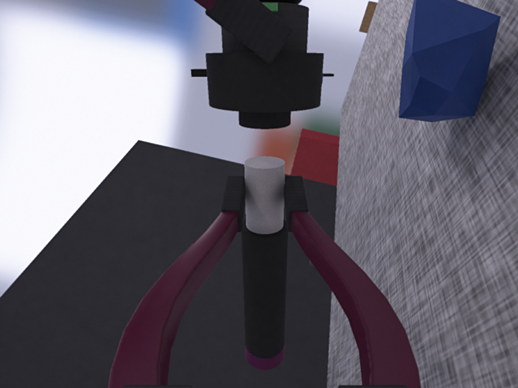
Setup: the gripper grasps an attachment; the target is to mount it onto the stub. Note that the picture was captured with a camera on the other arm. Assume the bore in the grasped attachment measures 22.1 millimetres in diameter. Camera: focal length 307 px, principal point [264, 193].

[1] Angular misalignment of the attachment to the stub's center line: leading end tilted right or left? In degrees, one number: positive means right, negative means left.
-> 0
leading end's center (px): [264, 124]
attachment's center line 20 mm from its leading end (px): [264, 79]
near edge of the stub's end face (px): [264, 168]
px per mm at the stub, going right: 2.0
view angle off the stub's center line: 72°
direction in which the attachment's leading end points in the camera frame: [0.00, 0.92, 0.40]
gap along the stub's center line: 19.0 mm
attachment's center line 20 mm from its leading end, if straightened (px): [264, 79]
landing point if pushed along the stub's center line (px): [264, 161]
